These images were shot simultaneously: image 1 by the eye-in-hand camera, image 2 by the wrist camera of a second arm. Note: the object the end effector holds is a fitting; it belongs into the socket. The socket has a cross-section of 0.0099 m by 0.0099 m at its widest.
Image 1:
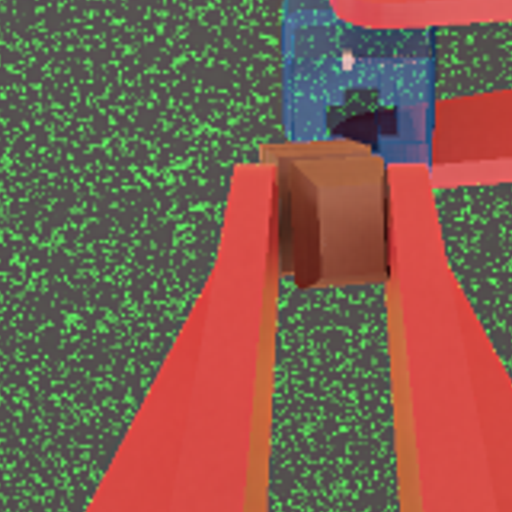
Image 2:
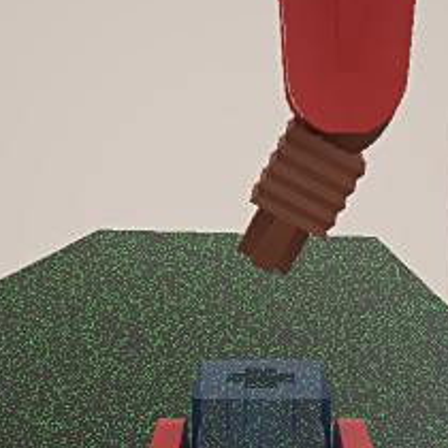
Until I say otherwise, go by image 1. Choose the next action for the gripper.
Swing the fitting's rear end 10 deg left and 28 deg away from the camera, pivoting on its tip. Shift the fitting 8 mm right. Then guide it straight in.
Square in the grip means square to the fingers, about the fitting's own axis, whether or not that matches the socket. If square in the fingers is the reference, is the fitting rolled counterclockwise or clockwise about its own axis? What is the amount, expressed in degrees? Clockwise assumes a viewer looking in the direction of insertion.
counterclockwise, 2 deg
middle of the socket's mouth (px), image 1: x=361, y=120
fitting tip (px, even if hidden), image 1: x=296, y=190
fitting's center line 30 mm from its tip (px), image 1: x=341, y=222
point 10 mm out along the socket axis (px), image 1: x=364, y=161
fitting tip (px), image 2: x=262, y=259
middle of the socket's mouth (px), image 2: x=261, y=377
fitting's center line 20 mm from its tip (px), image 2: x=324, y=148
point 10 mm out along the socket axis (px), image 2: x=261, y=312
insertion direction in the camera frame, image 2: [0.00, 0.99, 0.14]
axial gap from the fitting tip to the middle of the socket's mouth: 17 mm
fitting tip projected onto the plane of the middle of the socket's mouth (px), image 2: x=262, y=362
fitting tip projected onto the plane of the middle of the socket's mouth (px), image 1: x=299, y=120
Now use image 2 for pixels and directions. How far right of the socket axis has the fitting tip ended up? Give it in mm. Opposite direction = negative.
0
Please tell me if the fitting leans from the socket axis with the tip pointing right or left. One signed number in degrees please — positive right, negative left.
-28
